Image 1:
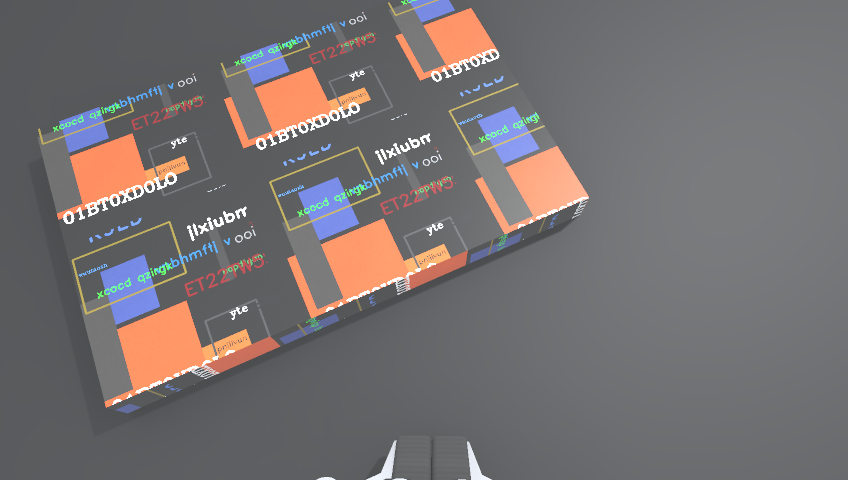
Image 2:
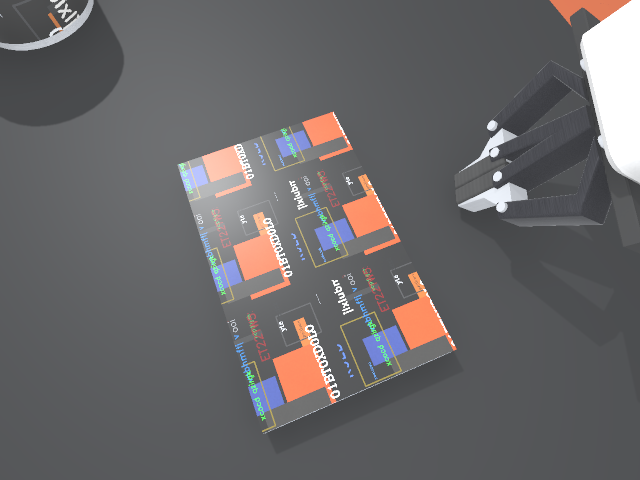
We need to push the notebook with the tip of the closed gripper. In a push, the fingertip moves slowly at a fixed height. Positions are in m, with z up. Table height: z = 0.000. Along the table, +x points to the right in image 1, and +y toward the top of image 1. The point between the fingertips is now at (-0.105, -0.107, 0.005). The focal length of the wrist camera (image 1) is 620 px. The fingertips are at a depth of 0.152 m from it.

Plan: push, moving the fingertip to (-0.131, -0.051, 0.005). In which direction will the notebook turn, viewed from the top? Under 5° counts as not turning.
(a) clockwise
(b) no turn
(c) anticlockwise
b
